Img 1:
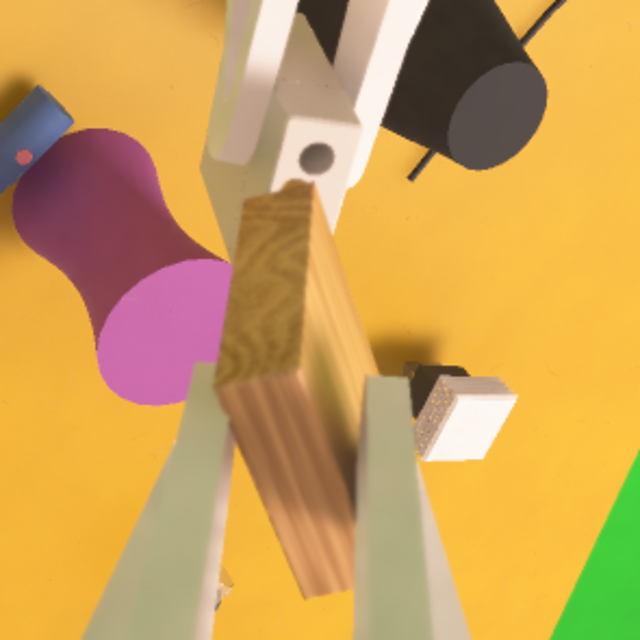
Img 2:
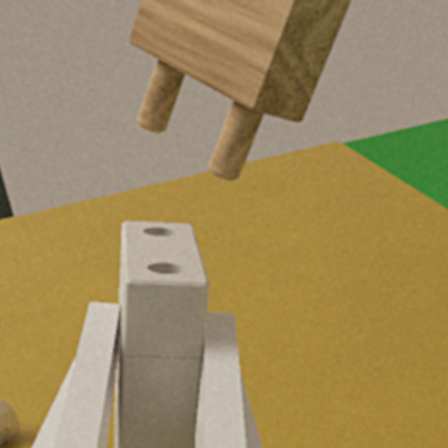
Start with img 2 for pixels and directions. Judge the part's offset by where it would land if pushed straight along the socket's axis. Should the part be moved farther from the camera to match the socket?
Yes

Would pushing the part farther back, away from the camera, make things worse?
No

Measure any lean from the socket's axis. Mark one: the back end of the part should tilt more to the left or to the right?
left

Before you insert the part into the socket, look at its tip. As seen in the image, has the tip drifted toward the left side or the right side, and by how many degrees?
The left side, 16 degrees

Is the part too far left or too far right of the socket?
right

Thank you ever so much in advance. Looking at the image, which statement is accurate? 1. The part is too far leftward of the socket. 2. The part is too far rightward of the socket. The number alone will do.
2
